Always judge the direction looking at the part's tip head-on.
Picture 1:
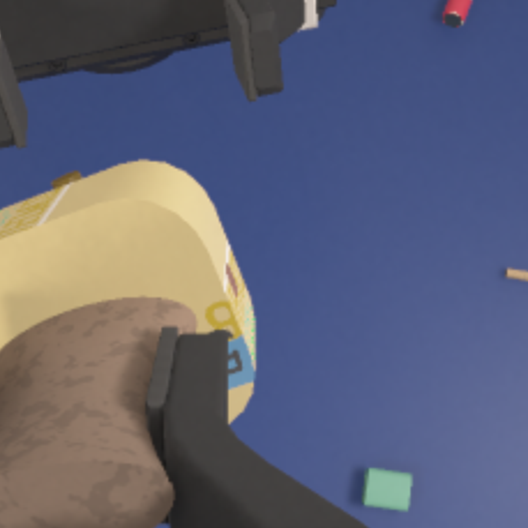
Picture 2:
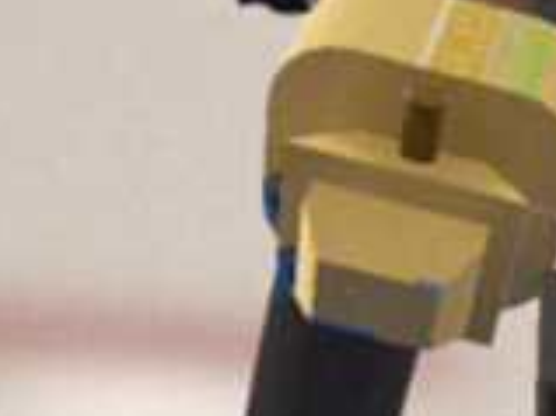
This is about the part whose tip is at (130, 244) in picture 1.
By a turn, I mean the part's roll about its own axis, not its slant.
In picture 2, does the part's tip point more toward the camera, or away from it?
toward

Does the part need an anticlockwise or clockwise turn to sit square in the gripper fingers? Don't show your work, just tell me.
anticlockwise

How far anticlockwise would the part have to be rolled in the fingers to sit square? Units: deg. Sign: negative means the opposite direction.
+21
